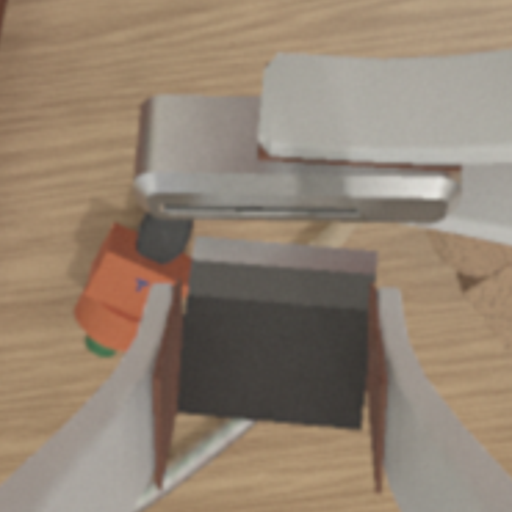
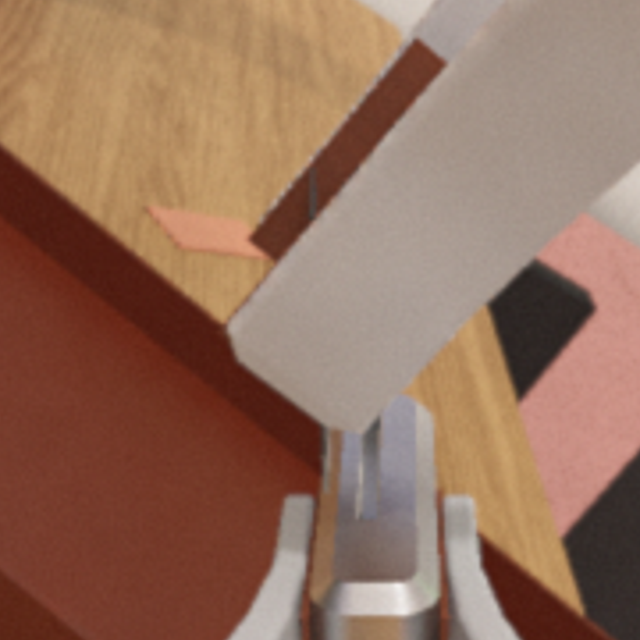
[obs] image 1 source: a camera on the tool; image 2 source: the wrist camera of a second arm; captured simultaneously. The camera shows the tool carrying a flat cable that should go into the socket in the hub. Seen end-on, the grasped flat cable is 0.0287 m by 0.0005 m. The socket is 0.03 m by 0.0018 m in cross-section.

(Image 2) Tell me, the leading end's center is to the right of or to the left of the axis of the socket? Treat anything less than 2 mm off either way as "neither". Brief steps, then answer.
Leading end at (326, 444), socket at (370, 454)
Gap along the axis ≈ 3.2 mm
Pushed straight in, it lands at (327, 470)
Its miss has a component of 43.9 px left
Scale that way ≈ 8.77 px/mm
Offset = 43.9 / 8.77 = 5.0 mm
Answer: left

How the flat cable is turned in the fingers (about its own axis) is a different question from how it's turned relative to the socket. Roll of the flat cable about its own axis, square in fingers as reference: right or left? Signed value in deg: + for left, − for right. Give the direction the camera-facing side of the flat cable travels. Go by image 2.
-3

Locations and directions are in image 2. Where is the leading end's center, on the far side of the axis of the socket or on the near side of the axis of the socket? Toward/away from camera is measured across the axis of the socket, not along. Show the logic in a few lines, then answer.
Image 2: leading end at (326, 444), socket at (370, 454)
Image 1: leading end at (286, 244), socket at (260, 210)
Let g be the gap along the axis, d the offset away from image 2's camera, and s the offset to the right in image 2
s ≈ -5.0 mm
In image 2 it looks 1.2 mm out along the axis: 0.9 g + 0.44 d + 0.01 s = 1.2
In image 1 it looks 4.3 mm across the axis (right is positive): -1.0 d - 0.08 s = 4.3
Solving: g = 3.3 mm, d = -3.9 mm
Answer: near side

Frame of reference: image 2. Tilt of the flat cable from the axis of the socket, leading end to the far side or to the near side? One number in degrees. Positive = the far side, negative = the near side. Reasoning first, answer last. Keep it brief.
Leading end at (326, 444)
20 mm back along its center line: (316, 270)
If it were straight, that would be at (322, 275)
The difference has a component of 5.9 px to the far side
At about 3.11 px/mm, that's 5.9 / 3.11 = 1.9 mm
Its back end leans asin(1.9 / 20) = 5° that way, so its leading end points to the near side
Answer: -5

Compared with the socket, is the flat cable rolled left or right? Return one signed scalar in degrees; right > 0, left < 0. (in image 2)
3

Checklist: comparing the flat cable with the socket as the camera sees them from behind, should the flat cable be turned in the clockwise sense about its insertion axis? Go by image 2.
Yes

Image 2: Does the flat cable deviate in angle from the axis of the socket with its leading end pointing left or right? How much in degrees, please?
right, 2°
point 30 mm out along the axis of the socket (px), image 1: (254, 396)
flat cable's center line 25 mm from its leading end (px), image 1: (267, 396)
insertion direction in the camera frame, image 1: [0.01, -0.90, 0.44]
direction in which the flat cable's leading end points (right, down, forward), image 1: [0.11, -0.91, 0.41]
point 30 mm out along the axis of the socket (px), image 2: (368, 202)
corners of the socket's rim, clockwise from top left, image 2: (366, 401), (380, 401), (376, 517), (359, 517)
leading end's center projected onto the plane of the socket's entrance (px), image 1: (287, 225)

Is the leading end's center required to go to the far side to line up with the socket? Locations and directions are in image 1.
no
